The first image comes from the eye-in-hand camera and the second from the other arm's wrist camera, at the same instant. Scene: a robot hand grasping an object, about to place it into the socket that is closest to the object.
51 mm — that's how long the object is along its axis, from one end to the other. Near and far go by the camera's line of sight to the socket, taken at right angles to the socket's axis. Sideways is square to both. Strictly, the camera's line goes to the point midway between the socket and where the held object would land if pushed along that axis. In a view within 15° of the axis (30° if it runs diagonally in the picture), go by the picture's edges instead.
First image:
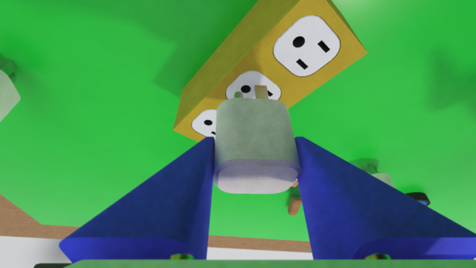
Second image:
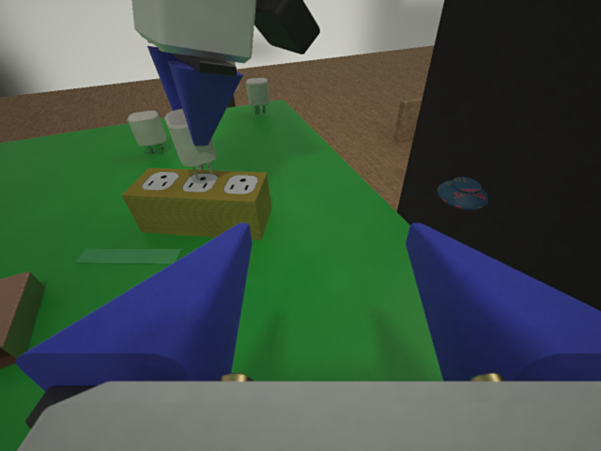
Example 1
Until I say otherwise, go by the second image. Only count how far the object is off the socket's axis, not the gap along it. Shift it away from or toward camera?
Toward

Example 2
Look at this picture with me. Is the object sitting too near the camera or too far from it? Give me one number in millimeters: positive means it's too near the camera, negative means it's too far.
-4 mm

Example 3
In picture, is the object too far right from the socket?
Yes

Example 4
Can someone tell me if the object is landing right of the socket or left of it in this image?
It's landing right of it.

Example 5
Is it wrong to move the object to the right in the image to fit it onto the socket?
Yes

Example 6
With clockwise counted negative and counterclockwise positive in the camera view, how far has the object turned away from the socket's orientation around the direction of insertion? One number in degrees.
+36°
